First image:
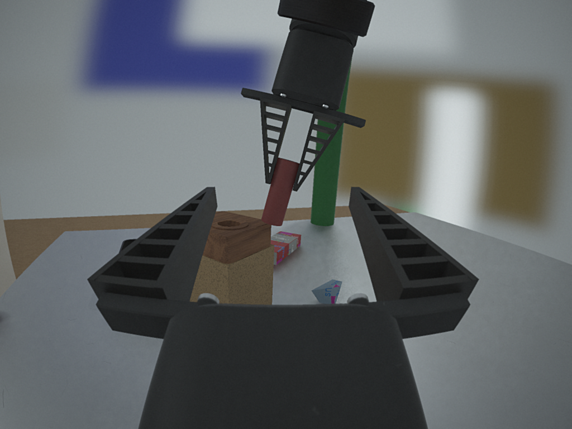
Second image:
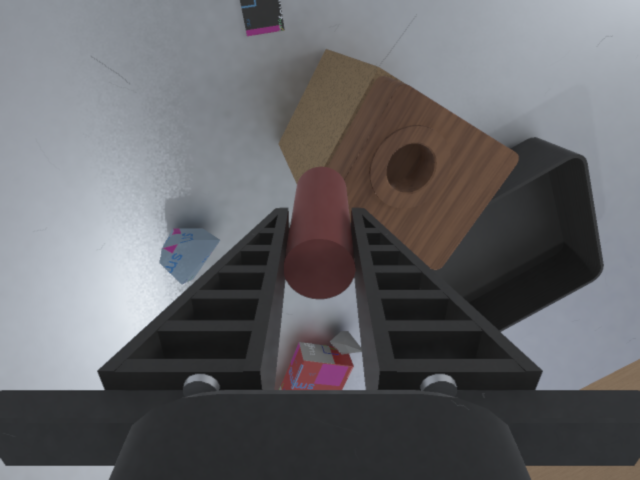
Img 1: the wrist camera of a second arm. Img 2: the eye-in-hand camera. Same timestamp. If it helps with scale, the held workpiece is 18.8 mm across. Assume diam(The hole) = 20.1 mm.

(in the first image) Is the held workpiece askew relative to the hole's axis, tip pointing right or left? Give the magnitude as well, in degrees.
13° left

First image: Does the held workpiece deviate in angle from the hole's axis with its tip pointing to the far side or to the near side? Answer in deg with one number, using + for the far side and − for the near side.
+2

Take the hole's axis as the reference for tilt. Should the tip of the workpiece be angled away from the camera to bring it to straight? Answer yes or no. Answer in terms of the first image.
no

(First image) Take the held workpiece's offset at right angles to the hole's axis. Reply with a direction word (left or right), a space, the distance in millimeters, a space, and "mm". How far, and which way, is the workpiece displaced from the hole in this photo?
right 36.7 mm

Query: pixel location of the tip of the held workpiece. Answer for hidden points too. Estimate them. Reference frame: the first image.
(271, 222)

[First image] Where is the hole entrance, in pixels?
(229, 223)

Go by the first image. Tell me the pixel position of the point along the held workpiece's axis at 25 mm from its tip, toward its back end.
(279, 194)

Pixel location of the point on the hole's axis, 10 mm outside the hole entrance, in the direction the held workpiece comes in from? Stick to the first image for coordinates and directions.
(229, 211)

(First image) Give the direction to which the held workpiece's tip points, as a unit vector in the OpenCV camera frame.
[-0.27, 0.94, 0.21]

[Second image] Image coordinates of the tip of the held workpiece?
(321, 190)

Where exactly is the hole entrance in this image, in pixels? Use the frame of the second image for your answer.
(411, 169)

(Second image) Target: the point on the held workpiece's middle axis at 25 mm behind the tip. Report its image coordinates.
(320, 220)

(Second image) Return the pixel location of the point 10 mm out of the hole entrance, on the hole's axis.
(422, 177)

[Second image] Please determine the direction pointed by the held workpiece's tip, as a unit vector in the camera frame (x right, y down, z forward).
[0.01, -0.48, 0.88]

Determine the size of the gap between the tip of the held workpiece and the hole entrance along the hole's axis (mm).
2.2

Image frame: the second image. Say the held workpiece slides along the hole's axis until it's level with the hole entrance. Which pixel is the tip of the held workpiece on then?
(320, 188)

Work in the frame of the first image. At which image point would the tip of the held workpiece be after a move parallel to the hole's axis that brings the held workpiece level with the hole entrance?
(271, 224)

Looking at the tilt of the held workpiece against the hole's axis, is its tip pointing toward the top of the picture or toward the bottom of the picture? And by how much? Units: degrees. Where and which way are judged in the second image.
0°

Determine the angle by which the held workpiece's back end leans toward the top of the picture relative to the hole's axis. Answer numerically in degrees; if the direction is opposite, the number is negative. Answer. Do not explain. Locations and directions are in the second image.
0
